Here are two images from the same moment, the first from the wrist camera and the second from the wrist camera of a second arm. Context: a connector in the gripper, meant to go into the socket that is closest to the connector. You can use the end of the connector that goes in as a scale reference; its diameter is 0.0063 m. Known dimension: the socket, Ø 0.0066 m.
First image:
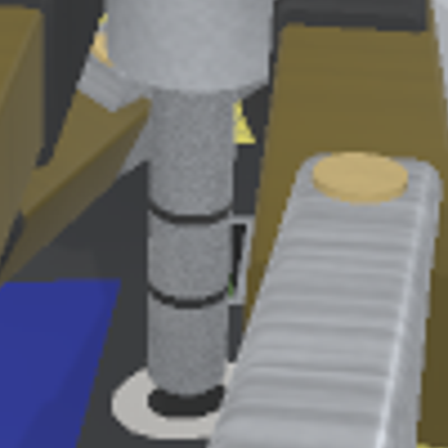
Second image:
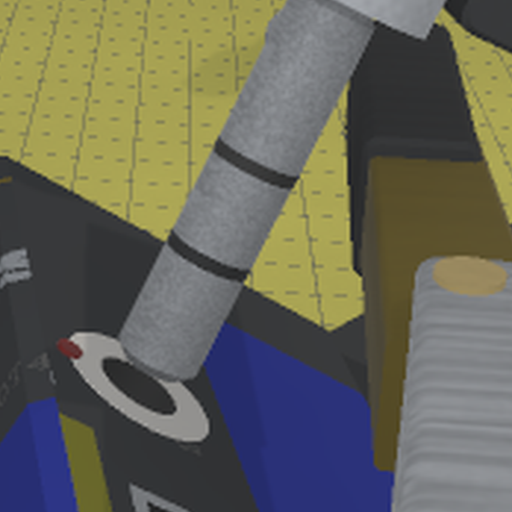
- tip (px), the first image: (186, 379)
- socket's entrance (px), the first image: (188, 398)
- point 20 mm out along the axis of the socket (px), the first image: (166, 175)
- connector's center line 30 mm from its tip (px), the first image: (195, 48)
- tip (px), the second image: (152, 366)
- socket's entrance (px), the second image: (138, 385)
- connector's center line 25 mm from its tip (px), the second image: (307, 60)
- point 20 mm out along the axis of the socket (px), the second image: (294, 167)
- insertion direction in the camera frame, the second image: [-0.56, 0.79, 0.25]
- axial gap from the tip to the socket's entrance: 1.8 mm
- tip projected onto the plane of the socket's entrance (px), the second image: (138, 385)
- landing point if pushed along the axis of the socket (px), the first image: (187, 398)
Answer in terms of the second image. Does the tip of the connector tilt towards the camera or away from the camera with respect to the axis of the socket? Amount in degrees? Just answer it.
towards, 2 deg
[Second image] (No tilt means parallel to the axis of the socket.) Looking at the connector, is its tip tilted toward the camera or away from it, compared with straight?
toward
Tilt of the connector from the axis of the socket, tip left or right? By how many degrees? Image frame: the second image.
right, 8 deg
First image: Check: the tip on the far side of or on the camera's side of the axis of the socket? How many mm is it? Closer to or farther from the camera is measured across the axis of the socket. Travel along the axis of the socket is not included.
camera's side, 0.1 mm
